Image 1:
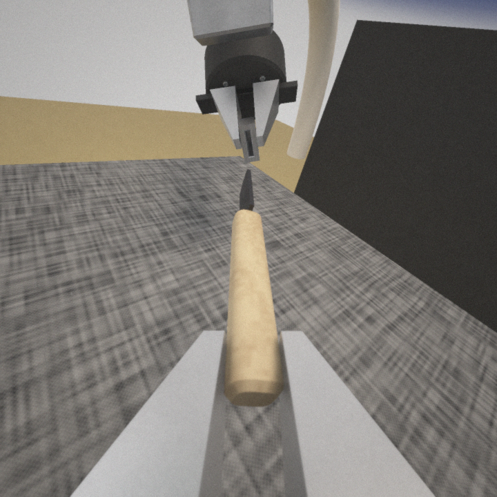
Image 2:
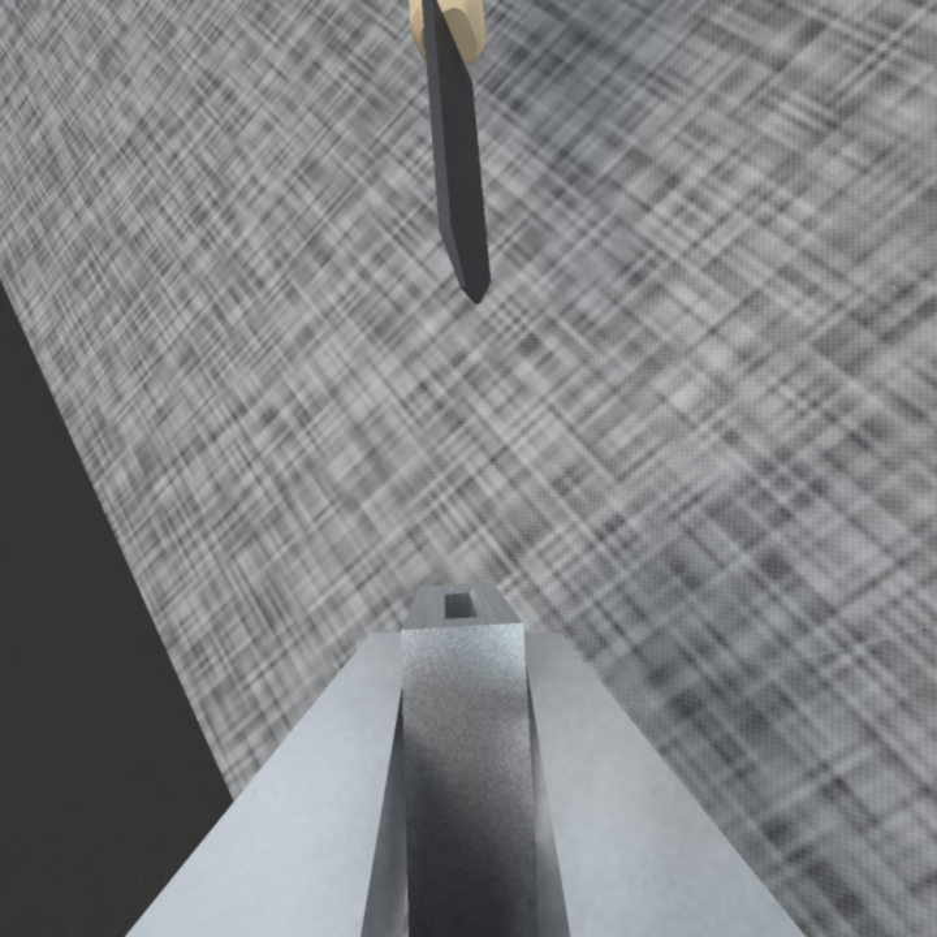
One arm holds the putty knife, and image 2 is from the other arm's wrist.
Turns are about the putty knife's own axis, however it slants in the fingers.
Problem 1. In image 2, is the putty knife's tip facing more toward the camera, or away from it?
toward
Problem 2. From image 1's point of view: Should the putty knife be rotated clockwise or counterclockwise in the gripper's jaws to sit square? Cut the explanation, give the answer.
counterclockwise
